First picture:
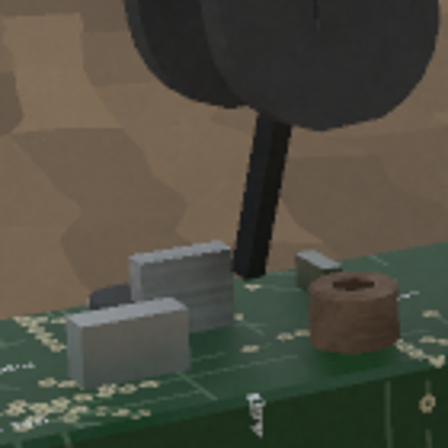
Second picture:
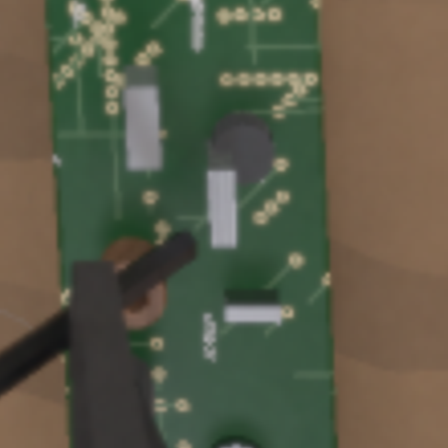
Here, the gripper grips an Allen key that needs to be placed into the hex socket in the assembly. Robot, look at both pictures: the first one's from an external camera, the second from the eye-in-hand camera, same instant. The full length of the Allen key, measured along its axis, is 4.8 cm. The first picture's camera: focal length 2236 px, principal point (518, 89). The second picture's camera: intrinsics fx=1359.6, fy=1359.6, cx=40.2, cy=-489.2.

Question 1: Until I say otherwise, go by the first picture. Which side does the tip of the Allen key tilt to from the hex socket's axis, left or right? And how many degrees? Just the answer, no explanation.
left, 8°

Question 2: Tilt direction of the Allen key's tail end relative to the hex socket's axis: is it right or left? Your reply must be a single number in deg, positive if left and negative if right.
-8
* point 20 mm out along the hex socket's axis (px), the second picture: (129, 416)
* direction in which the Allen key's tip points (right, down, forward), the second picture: [0.65, 0.02, 0.76]

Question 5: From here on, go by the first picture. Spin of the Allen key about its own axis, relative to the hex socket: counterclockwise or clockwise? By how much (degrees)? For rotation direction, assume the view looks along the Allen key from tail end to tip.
Can't tell exactly from this view: somewhere between 19° clockwise and 13° counterclockwise. I'd look again from closer, or from another side.
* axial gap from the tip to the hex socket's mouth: 1.0 mm

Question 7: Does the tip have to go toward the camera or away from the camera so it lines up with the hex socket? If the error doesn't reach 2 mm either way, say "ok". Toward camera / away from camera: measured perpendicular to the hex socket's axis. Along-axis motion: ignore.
toward

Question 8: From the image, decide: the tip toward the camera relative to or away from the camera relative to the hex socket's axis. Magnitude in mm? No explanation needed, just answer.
away, 3.4 mm
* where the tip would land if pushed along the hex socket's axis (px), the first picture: (249, 277)
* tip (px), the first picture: (248, 267)
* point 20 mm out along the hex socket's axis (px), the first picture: (346, 76)
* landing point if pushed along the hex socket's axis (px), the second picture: (187, 239)
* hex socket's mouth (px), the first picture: (353, 283)
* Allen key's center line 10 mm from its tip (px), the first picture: (260, 200)

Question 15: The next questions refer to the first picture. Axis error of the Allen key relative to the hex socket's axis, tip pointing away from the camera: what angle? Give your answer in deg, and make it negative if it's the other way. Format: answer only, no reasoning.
35
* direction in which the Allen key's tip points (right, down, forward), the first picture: [-0.20, 0.68, 0.71]
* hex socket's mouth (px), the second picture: (132, 297)
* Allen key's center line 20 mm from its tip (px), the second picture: (85, 314)
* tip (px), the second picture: (187, 244)
